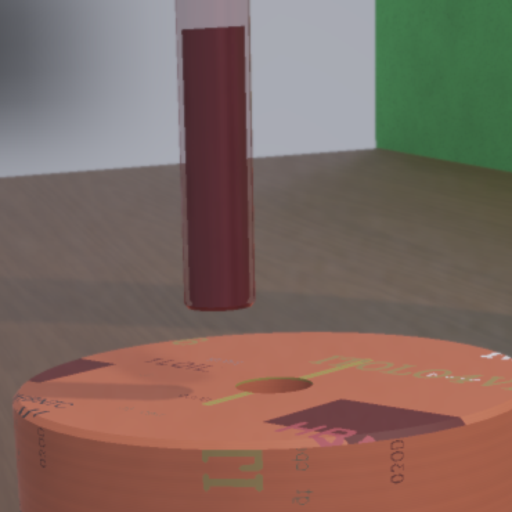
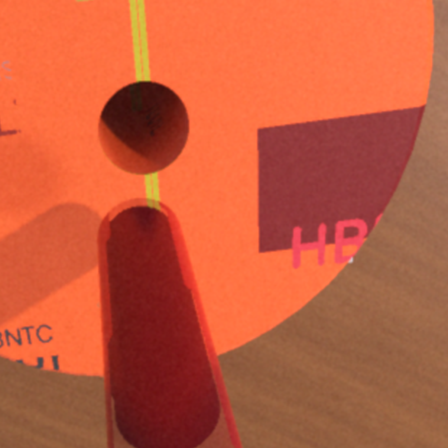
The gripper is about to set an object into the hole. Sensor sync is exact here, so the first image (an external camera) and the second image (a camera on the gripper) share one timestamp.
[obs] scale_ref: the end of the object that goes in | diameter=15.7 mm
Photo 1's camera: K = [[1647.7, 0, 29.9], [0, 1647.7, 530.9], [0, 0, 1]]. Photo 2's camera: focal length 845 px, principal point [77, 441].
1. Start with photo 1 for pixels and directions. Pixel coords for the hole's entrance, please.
[274, 384]
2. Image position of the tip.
[219, 306]
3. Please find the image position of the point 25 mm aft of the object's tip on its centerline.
[216, 192]
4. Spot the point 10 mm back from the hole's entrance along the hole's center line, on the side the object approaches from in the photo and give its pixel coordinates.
[273, 341]
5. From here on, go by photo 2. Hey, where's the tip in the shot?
[139, 237]
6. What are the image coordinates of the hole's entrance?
[143, 129]
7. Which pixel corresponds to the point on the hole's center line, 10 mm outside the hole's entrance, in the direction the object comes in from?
[147, 144]
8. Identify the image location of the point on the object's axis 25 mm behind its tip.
[148, 296]
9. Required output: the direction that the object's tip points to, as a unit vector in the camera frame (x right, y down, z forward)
[0.00, -0.57, 0.82]
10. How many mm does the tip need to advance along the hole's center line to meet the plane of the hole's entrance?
20 mm
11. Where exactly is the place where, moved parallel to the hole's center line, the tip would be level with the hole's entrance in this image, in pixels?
[133, 200]
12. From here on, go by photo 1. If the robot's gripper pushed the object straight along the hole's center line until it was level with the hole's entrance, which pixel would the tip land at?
[222, 394]
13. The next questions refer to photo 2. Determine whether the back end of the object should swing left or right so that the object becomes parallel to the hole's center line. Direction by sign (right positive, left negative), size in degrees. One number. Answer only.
0
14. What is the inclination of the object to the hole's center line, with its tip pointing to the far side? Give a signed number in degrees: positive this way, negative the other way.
1
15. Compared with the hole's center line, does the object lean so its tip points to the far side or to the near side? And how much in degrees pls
1 degree to the far side
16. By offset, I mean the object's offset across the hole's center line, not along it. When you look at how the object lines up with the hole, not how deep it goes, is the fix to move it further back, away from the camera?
No
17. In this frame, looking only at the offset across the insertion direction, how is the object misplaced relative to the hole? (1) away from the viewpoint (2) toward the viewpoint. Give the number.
1
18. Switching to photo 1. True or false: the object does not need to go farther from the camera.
False
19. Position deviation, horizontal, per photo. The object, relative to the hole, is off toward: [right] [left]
Left
